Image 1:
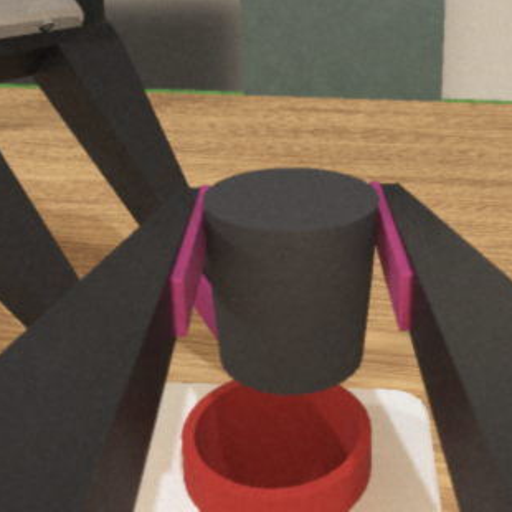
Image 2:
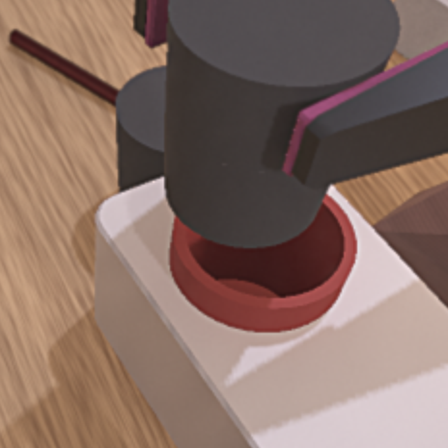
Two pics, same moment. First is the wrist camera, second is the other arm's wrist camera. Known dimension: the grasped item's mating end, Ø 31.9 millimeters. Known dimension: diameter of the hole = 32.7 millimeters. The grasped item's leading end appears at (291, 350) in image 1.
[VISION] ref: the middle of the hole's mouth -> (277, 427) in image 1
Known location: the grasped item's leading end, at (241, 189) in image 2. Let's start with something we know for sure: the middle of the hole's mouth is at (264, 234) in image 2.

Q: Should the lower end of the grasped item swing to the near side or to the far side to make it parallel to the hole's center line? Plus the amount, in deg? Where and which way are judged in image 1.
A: 0.0°
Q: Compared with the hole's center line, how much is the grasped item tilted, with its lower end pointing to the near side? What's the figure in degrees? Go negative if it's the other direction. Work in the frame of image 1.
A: 0.0
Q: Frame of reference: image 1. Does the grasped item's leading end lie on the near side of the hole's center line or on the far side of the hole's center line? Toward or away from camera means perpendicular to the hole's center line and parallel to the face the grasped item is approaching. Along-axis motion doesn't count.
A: Far side
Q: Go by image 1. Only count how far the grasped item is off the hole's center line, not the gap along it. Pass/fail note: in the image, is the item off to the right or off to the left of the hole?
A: Off to the right
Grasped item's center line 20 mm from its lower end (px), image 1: (291, 260)
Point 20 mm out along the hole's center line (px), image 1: (274, 337)
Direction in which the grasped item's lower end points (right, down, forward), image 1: [-0.01, 0.97, 0.25]
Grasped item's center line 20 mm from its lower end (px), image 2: (264, 94)
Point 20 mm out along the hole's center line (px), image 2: (289, 155)
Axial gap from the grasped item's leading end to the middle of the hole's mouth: 12.9 mm
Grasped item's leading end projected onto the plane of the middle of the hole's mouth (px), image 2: (229, 238)
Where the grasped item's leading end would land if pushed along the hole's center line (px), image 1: (292, 405)
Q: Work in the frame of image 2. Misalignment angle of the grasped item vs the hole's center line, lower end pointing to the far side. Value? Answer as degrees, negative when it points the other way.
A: -0.5
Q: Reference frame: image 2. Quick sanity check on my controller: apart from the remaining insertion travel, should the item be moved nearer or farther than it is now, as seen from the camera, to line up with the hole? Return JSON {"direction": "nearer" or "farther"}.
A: {"direction": "farther"}
